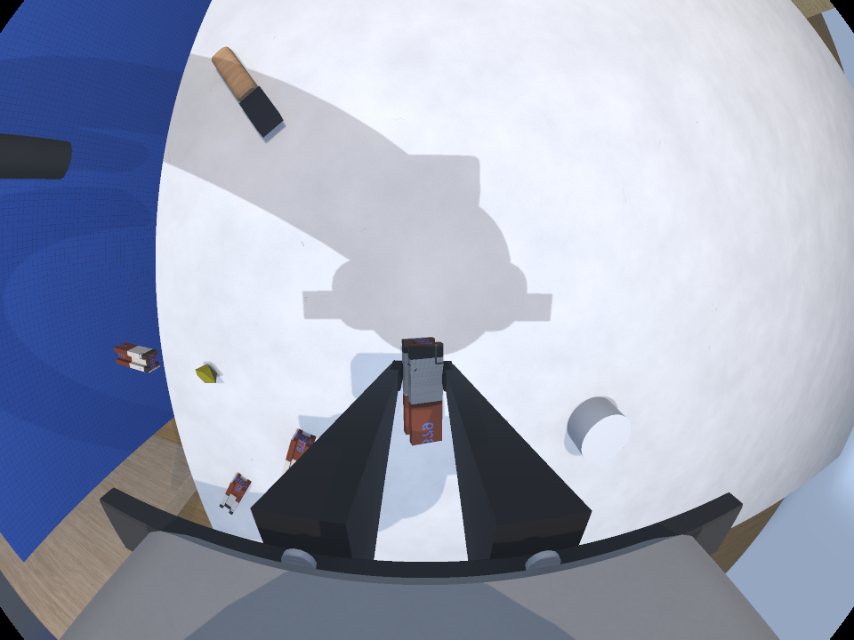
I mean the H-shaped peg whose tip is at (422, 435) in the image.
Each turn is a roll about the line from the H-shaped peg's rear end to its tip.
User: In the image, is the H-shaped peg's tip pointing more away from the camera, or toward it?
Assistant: Away
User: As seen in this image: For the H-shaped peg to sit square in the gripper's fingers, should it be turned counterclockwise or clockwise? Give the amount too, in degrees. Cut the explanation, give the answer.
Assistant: Clockwise, 18 deg
